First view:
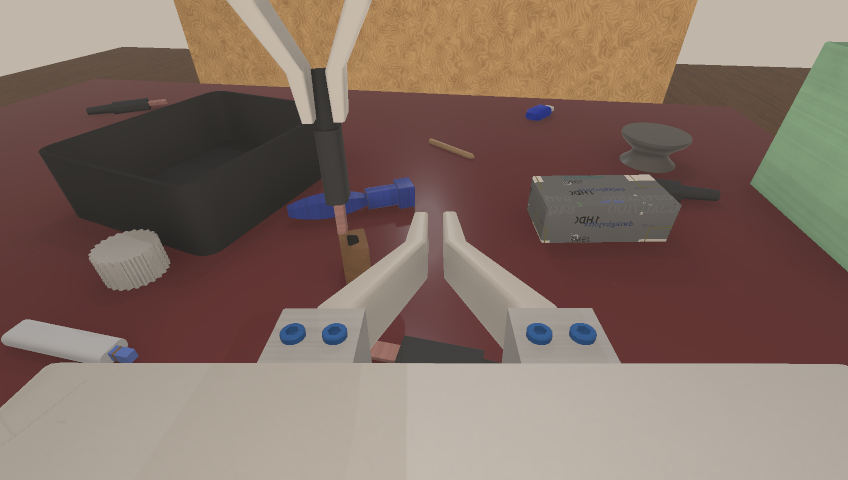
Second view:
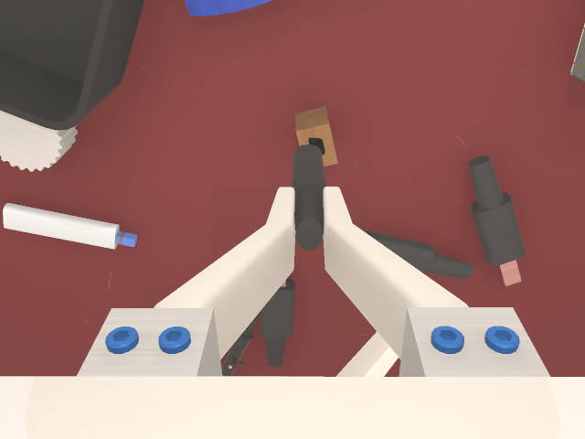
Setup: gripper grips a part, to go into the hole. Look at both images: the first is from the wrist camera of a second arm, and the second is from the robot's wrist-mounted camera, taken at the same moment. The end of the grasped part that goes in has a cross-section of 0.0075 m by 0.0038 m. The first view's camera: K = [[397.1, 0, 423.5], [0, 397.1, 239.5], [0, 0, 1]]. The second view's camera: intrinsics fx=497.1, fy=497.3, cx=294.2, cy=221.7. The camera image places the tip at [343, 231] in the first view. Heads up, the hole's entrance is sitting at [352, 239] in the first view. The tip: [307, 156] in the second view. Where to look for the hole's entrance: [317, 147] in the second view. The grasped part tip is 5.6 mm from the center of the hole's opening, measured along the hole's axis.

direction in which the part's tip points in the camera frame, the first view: [0.04, 0.88, 0.47]

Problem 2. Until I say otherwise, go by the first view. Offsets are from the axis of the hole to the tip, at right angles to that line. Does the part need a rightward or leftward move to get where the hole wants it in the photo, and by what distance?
Rightward, 4 mm

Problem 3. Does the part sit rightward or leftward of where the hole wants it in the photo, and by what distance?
Leftward, 4 mm

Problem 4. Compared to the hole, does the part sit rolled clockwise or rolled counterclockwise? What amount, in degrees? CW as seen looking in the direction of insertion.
13° clockwise

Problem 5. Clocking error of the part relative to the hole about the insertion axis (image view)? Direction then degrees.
CW 13 deg
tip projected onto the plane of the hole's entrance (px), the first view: [344, 241]
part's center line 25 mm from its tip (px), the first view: [335, 178]
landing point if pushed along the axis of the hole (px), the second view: [307, 150]

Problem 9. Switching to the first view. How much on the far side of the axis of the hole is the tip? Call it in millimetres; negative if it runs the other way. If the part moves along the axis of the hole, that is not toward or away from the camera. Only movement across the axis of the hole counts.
0

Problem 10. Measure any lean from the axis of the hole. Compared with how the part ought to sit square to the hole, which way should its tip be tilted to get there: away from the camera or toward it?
Away from the camera

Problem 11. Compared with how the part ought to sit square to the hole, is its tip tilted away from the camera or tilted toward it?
Toward it
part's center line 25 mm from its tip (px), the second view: [308, 177]

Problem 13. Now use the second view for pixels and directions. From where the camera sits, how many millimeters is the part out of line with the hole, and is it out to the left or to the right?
4 mm, to the left

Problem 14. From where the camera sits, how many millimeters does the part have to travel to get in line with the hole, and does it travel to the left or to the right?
4 mm, to the right
